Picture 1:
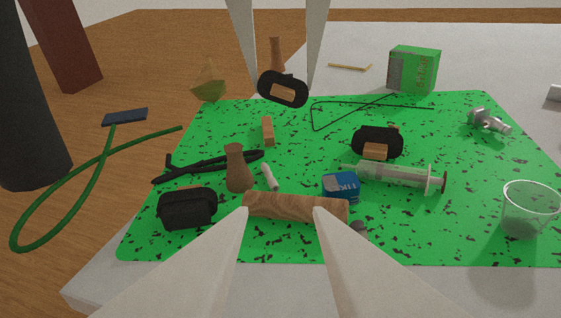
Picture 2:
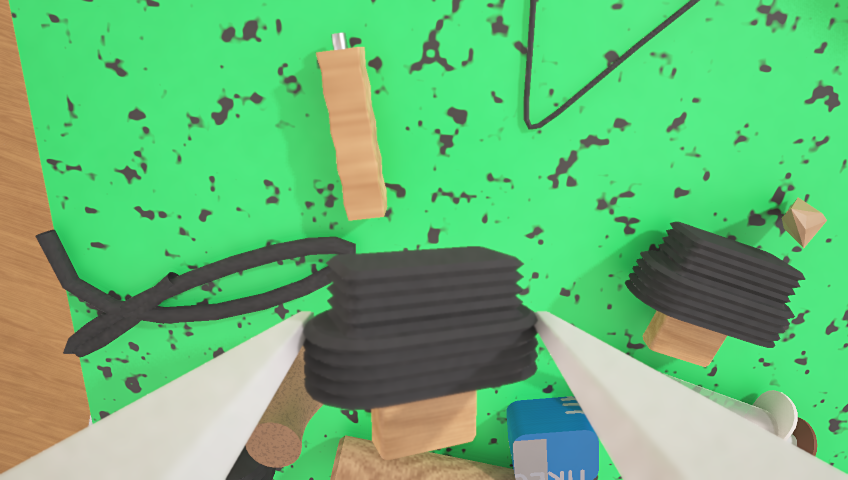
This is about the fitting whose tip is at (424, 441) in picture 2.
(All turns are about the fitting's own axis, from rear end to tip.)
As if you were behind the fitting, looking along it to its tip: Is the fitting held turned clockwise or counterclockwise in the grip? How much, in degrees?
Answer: counterclockwise, 22°
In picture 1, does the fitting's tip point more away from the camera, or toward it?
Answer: toward
